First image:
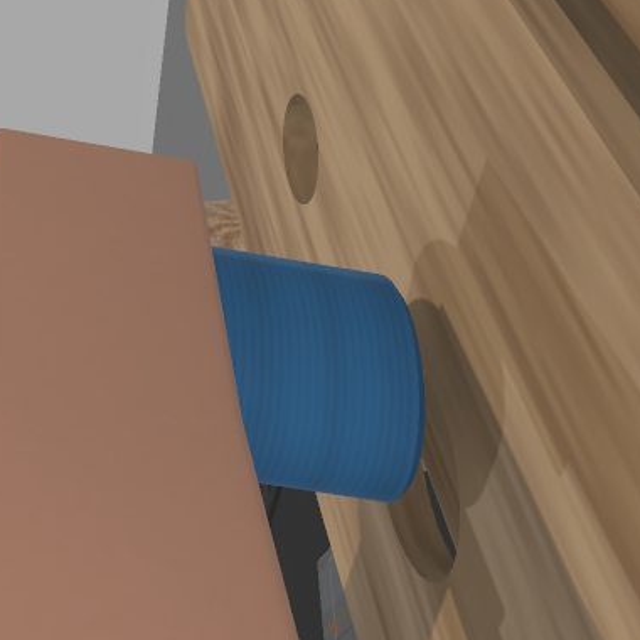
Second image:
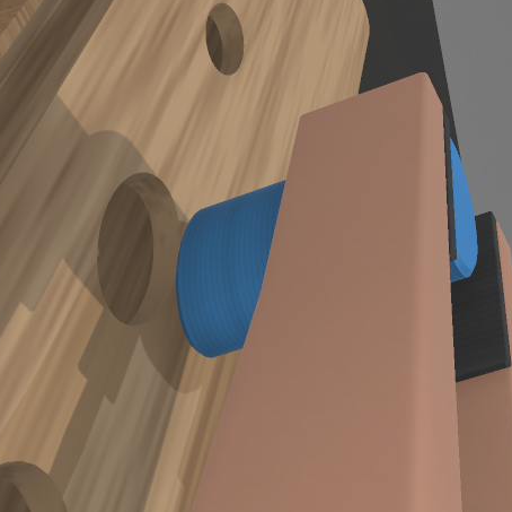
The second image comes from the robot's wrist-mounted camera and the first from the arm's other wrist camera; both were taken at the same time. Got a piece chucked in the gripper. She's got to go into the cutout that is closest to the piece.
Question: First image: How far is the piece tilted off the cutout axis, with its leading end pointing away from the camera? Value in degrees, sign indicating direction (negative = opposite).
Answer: -1
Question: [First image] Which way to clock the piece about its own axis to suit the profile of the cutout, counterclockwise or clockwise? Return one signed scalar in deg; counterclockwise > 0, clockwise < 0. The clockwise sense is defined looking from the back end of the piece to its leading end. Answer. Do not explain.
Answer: 0
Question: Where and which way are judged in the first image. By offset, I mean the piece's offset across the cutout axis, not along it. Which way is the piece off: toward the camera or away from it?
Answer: Toward the camera, 4.8 mm.
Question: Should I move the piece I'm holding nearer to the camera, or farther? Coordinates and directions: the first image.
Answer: I should move it farther.
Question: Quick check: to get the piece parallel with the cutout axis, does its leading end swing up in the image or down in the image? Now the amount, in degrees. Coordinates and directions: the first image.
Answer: Up, 5°
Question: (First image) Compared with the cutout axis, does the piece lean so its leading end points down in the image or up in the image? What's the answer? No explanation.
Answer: Down
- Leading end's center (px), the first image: [389, 384]
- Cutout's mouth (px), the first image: [414, 462]
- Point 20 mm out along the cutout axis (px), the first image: [163, 445]
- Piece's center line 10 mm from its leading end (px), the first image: [261, 364]
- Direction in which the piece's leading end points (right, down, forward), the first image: [0.98, 0.17, 0.10]
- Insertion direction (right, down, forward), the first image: [0.99, 0.09, 0.14]
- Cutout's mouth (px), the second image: [141, 245]
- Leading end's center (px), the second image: [205, 281]
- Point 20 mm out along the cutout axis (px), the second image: [296, 191]
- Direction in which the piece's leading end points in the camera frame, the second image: [-0.92, 0.33, 0.20]
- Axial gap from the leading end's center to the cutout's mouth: 4.0 mm
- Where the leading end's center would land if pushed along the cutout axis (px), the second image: [176, 290]
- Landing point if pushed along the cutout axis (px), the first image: [440, 388]
